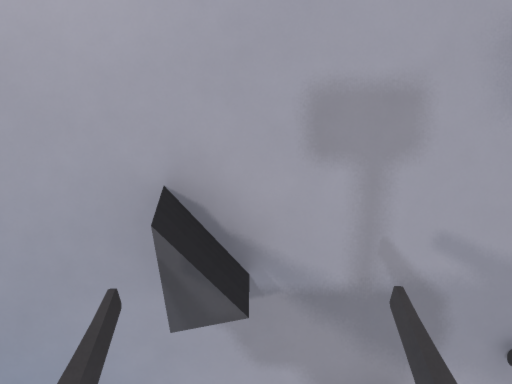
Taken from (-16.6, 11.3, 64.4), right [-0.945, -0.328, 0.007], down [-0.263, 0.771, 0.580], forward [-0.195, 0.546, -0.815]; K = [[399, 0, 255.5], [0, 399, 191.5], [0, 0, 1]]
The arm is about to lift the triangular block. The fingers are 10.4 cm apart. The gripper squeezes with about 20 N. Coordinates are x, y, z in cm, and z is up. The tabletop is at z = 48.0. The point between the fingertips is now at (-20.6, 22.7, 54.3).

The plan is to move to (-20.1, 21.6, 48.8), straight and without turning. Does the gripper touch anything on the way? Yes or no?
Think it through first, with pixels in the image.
Path of the gripper's tip: (255, 295) to (252, 187)
Height above the table: 6.3 cm to 0.8 cm
Nothing is in the way.
Answer: No

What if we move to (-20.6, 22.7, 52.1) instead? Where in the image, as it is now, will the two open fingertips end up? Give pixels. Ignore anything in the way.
(133, 256) and (377, 254)

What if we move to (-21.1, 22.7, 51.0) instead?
(149, 240) and (380, 238)

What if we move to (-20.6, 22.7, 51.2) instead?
(138, 241) and (372, 239)

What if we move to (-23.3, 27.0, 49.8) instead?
(181, 290) and (371, 289)
